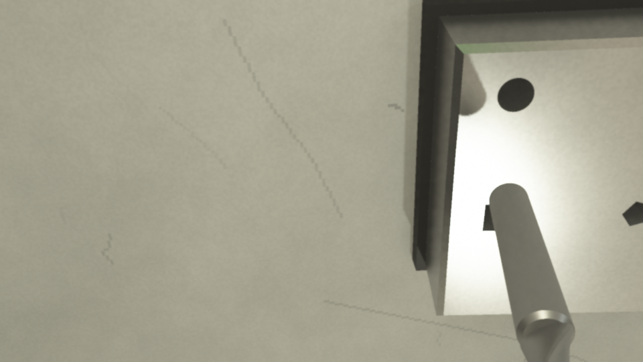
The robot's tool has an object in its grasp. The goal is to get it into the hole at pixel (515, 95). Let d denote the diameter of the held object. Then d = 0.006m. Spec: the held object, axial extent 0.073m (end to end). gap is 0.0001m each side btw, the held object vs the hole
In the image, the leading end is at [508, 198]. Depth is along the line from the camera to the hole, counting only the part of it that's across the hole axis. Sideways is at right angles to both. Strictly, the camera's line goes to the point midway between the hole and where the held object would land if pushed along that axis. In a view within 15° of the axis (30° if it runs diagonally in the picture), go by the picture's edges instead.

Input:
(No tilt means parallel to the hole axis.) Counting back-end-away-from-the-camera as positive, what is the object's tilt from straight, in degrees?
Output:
-9 degrees
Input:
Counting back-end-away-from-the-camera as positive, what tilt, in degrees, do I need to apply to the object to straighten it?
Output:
9 degrees
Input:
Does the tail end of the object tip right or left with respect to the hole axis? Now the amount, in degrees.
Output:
4° left
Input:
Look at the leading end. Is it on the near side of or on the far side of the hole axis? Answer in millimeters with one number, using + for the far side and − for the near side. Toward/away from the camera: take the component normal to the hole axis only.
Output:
7
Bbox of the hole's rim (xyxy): [497, 77, 534, 112]
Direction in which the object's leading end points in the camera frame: [0.17, -0.42, 0.89]
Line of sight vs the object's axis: 27°
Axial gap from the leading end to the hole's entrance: 15 mm
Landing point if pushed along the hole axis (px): [486, 153]
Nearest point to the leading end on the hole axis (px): [543, 134]
